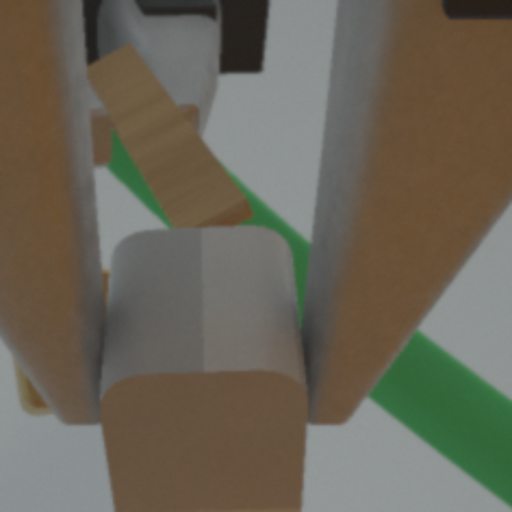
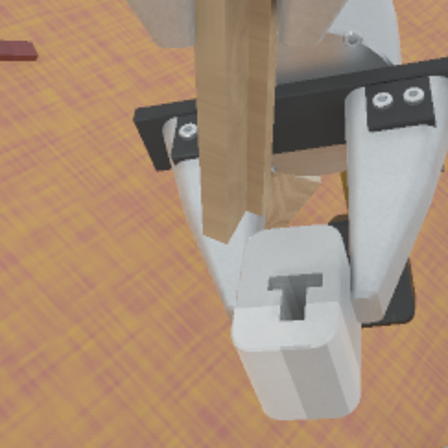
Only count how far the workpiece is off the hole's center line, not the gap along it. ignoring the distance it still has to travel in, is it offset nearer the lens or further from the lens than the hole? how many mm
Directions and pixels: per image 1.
further from the lens, 4.1 mm

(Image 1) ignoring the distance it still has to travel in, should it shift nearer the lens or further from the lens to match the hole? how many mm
nearer the lens, 4.1 mm

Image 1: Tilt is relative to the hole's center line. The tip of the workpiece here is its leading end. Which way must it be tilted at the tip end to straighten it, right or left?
left

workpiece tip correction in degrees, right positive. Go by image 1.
-16

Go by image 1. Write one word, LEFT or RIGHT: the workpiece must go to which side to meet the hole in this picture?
LEFT

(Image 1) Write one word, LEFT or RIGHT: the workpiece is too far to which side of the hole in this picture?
RIGHT

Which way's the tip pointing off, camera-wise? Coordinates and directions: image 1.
Toward the camera.

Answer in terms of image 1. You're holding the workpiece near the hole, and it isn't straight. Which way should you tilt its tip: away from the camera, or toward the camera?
away

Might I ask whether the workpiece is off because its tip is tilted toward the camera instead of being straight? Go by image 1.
Yes
